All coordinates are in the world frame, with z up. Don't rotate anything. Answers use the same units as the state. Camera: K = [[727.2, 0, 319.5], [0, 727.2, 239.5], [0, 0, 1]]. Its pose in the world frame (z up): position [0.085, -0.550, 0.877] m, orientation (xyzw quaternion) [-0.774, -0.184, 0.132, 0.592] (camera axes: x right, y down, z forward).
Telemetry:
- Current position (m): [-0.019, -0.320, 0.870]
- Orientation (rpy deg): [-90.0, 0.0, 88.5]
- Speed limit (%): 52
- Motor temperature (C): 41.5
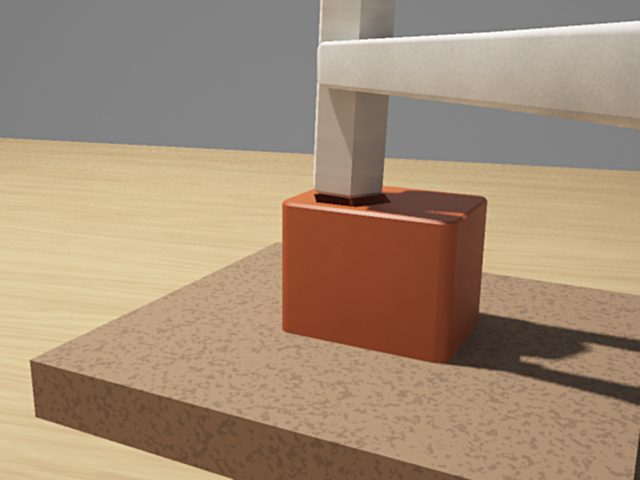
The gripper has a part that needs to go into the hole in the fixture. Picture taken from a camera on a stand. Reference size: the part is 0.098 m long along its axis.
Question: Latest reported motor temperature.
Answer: 41.5 C
